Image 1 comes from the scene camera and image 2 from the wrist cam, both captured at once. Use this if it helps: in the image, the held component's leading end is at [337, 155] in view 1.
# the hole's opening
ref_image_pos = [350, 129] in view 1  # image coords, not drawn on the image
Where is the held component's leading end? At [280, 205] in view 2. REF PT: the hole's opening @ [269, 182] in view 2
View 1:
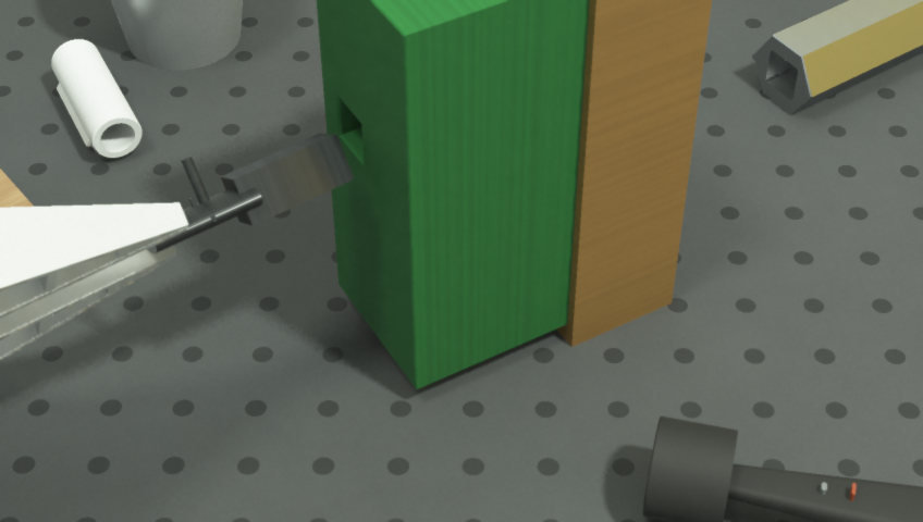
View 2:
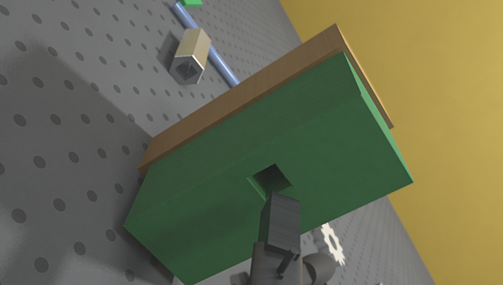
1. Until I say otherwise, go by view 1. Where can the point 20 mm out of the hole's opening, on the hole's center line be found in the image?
[253, 164]
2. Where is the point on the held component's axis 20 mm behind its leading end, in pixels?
[241, 198]
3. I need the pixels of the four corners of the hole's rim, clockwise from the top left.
[337, 96], [360, 124], [362, 163], [340, 135]
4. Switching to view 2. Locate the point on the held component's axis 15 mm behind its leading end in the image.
[278, 242]
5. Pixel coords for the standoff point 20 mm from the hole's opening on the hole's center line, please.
[269, 226]
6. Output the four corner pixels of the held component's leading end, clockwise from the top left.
[272, 190], [299, 200], [287, 219], [261, 210]
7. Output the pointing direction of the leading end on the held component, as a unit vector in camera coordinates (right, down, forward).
[0.09, -0.55, 0.83]
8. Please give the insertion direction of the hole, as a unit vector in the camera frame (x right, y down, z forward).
[0.05, -0.50, 0.86]
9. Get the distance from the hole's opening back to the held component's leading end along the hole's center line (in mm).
5
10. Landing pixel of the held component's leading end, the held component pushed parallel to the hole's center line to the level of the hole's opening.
[280, 194]
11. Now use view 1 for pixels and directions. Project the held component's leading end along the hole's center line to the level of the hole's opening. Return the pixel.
[363, 145]
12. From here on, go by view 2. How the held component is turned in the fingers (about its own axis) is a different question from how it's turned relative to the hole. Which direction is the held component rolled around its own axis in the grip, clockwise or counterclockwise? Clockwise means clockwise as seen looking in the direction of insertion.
clockwise
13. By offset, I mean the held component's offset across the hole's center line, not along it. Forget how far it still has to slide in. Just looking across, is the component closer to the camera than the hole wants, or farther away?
farther away
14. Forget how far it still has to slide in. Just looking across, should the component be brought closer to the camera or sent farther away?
closer
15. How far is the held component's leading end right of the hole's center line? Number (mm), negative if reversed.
+3
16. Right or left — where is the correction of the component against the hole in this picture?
Left
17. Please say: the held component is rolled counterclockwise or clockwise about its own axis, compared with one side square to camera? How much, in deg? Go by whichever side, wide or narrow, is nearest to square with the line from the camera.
21 deg clockwise
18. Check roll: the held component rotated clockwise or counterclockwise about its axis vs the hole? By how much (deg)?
34 deg counterclockwise
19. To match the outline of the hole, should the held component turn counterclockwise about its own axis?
no
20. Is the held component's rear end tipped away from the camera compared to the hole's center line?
yes
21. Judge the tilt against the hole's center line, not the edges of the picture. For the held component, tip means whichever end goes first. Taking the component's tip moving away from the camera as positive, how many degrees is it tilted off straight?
-3°
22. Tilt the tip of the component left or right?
Left
